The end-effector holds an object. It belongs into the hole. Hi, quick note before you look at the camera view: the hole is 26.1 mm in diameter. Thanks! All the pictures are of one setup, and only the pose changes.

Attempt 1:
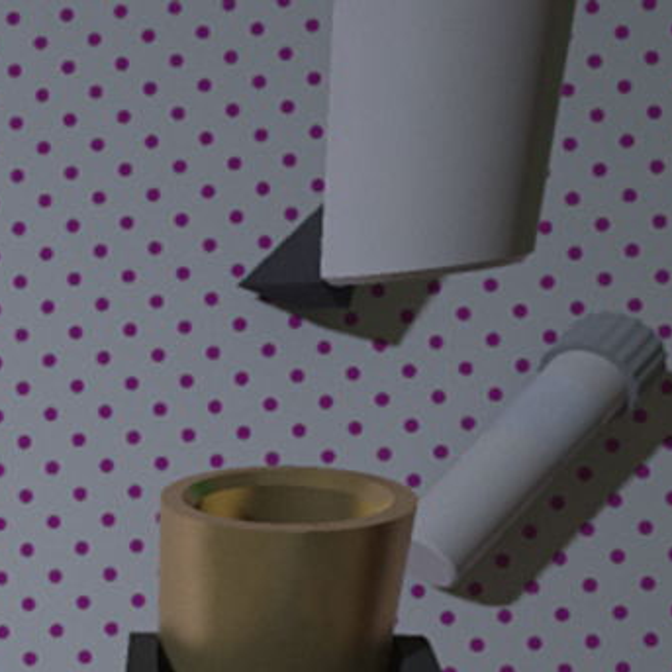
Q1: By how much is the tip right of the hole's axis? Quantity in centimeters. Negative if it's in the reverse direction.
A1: 1.43
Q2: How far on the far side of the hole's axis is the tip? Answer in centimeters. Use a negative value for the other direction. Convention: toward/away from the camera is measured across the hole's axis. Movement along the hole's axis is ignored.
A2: 0.76
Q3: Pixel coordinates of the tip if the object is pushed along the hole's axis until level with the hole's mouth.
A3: (386,484)

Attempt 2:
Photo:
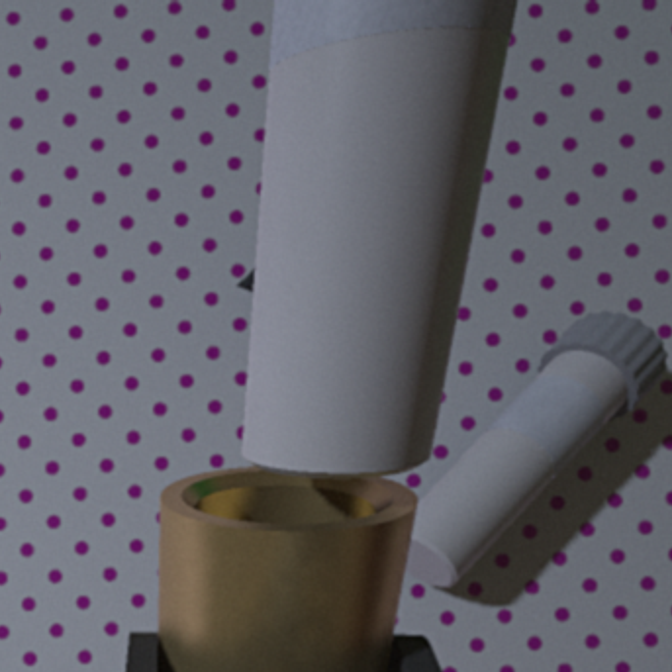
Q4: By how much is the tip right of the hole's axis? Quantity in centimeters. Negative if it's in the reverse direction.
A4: 0.62
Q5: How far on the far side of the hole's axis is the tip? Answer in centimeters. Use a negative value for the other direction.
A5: 0.00
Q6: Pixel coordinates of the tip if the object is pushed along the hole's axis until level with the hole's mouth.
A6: (327,495)

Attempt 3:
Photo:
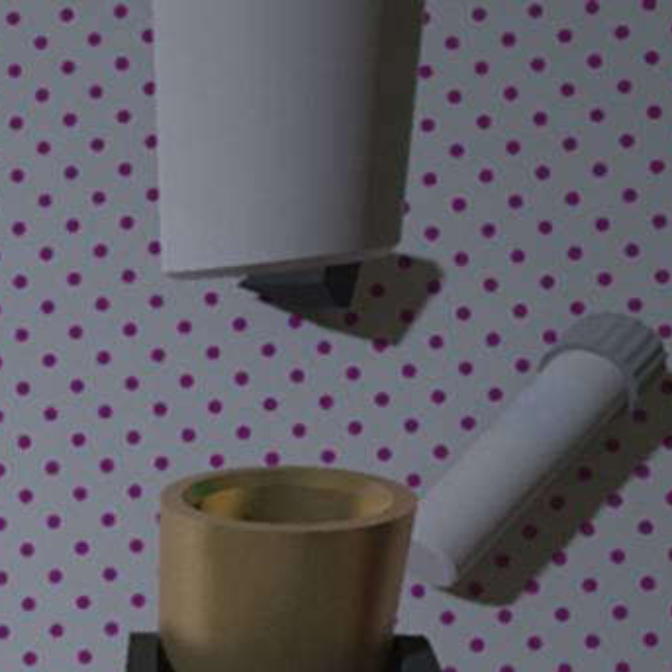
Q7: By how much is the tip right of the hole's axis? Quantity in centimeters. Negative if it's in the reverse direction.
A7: -0.34
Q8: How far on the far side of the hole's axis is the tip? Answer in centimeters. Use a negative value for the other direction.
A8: -1.68
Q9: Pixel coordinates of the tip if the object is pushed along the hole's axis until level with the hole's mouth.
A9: (255,527)

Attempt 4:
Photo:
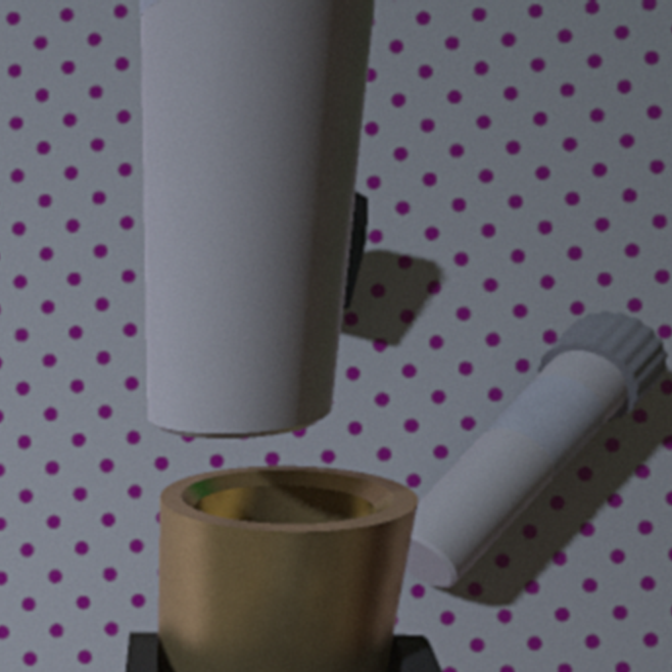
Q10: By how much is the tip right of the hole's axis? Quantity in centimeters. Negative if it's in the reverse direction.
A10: -0.74
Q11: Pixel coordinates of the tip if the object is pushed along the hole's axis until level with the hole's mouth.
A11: (232,495)

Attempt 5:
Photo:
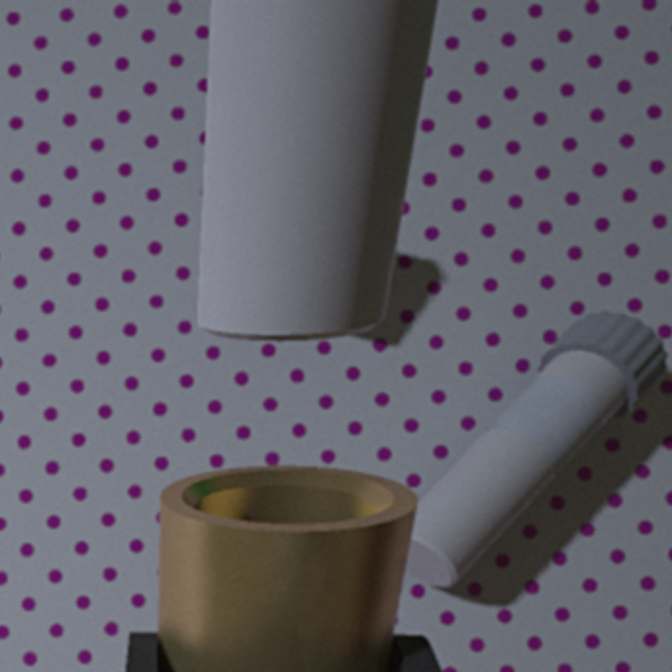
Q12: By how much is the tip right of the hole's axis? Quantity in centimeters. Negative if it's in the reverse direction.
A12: -0.17
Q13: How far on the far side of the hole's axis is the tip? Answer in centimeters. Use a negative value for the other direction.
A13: 0.65
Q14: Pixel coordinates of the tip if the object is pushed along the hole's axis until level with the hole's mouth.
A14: (273,482)
